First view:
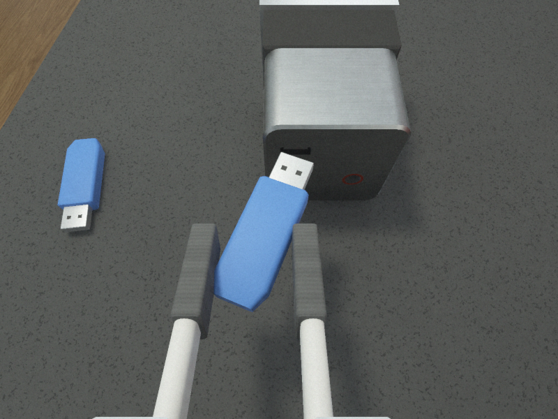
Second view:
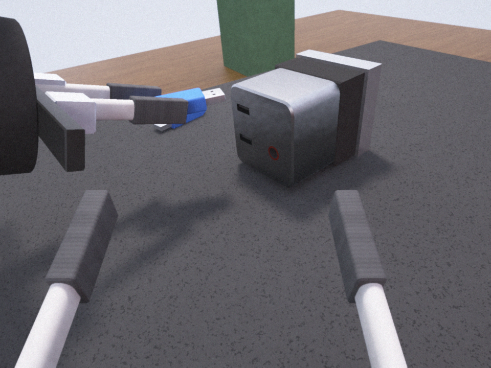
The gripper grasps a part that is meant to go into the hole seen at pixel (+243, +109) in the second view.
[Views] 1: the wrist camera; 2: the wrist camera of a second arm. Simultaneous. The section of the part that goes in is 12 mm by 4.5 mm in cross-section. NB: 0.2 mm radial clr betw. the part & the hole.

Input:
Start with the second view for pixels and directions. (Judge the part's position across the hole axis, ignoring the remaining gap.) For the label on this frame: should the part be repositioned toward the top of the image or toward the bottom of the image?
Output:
Bottom
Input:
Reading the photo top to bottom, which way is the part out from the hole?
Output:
Toward the top
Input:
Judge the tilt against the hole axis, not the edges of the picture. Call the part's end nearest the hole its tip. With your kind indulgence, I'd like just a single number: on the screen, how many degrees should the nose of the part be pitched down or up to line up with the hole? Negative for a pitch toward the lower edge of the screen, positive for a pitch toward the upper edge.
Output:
+9°
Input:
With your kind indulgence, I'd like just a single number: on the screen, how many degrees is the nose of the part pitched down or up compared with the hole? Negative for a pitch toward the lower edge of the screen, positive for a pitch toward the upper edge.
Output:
-9°
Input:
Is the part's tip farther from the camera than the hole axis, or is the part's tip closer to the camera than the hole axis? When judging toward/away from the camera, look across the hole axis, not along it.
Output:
Closer
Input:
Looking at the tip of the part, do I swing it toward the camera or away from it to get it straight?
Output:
Away
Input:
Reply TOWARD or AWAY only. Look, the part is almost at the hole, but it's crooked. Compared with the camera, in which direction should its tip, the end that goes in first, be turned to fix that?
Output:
AWAY
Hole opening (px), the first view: [295, 151]
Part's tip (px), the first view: [297, 160]
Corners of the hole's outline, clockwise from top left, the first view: [280, 147], [311, 147], [310, 154], [279, 154]
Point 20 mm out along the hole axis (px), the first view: [296, 195]
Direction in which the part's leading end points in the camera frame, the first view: [0.37, -0.85, 0.38]
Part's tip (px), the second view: [222, 94]
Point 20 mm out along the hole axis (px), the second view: [217, 119]
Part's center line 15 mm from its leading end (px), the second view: [198, 99]
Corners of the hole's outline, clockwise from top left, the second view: [236, 103], [249, 108], [249, 115], [237, 110]
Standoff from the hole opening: 13.9 mm
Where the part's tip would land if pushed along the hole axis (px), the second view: [240, 87]
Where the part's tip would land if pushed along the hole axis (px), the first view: [296, 128]
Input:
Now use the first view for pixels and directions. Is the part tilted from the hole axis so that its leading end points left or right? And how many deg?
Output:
Right, 22°
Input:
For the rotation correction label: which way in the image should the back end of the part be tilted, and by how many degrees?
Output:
Right, 22°
